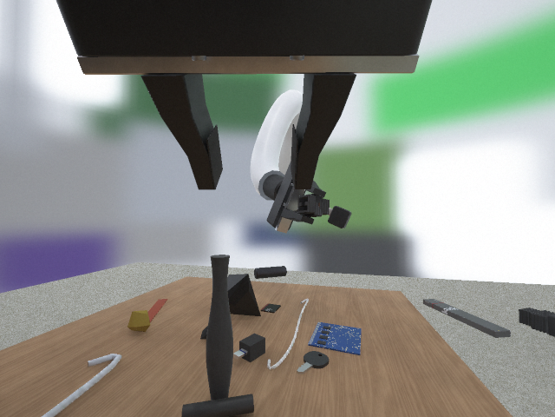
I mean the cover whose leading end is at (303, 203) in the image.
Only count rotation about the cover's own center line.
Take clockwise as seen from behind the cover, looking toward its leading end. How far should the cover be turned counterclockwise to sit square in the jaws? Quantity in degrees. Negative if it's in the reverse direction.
23
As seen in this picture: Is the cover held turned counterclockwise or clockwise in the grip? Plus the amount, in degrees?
23° counterclockwise
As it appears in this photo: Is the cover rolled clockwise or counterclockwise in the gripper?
Counterclockwise
